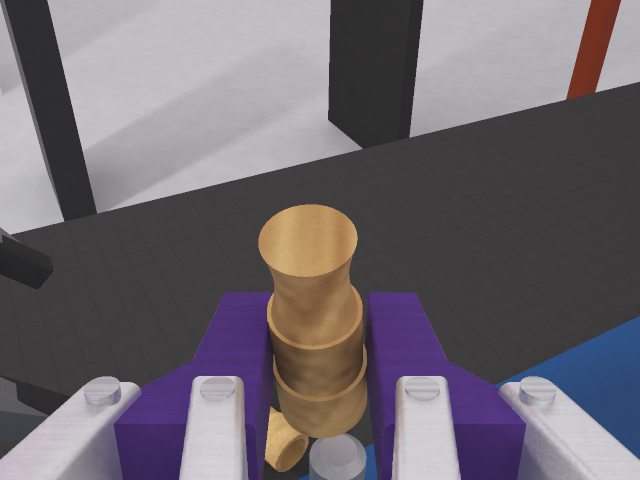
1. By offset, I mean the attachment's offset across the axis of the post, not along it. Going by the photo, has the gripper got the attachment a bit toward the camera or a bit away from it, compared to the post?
A bit away from the camera, 2.2 mm.
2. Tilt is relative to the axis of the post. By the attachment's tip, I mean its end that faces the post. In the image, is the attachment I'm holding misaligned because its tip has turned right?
Yes
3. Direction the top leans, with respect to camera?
Toward the camera.
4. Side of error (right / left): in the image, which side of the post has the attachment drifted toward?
Left
